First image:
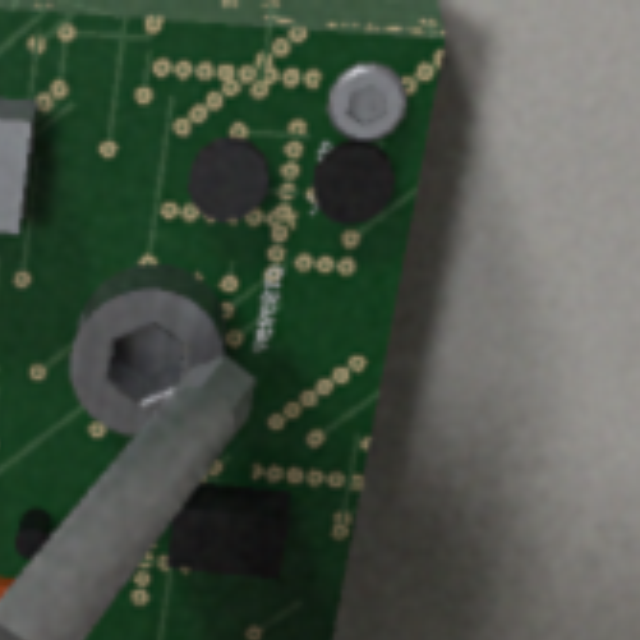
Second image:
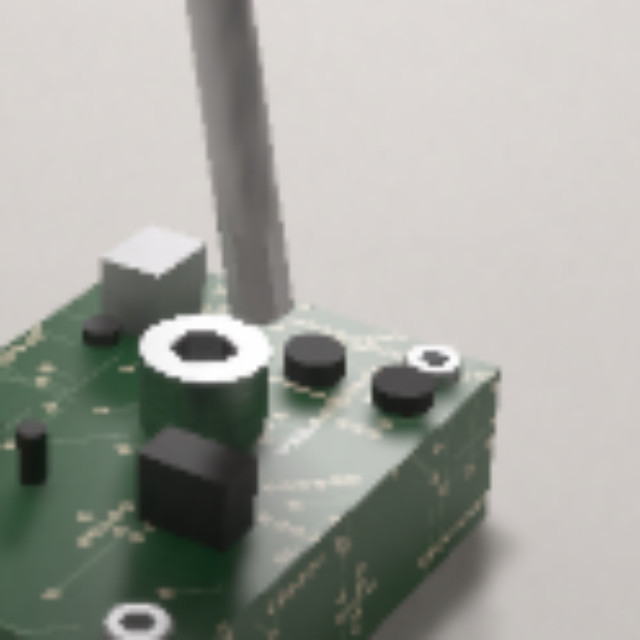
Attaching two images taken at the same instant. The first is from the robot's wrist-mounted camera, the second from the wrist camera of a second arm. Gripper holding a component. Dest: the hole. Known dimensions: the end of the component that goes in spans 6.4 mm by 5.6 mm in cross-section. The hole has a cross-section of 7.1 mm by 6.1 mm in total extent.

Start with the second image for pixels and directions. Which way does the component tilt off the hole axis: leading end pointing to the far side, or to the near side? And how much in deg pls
near side, 5.4 degrees

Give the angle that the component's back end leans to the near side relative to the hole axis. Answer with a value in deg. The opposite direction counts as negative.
-5.4

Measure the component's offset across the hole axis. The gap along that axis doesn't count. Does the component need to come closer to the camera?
No.

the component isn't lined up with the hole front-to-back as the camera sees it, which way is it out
forward, toward the camera

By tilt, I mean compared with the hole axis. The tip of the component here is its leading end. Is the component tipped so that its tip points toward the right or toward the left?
Its tip points toward the right.
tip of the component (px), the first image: (220, 391)
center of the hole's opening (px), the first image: (146, 363)
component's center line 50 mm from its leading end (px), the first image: (72, 581)
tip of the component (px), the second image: (262, 314)
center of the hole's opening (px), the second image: (205, 347)
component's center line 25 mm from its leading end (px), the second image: (229, 78)
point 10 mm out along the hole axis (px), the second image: (207, 261)
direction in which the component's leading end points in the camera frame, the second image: [0.14, 0.92, 0.36]
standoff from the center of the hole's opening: 6.0 mm
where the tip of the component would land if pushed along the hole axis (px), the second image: (260, 366)
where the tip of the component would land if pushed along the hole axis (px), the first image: (222, 370)

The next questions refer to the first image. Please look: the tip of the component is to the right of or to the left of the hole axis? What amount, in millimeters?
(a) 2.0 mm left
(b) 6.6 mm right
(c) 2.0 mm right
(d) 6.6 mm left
b

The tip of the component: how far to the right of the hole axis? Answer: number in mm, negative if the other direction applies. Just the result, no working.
6.6
